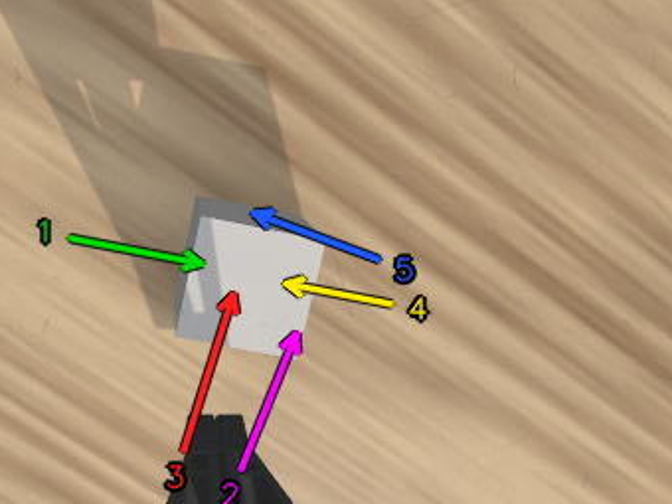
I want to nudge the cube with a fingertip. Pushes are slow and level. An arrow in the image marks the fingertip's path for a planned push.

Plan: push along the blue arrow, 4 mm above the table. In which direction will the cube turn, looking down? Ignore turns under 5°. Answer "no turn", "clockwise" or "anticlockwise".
anticlockwise
